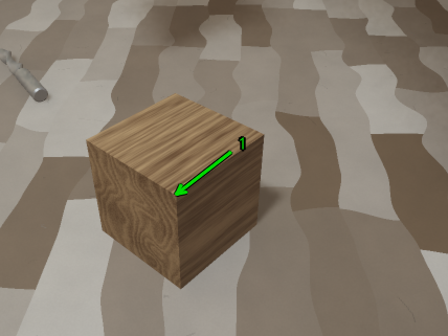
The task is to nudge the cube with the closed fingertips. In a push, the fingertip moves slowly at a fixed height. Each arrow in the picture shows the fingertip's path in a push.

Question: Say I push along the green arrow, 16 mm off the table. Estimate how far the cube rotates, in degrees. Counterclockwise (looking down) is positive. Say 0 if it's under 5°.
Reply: 22
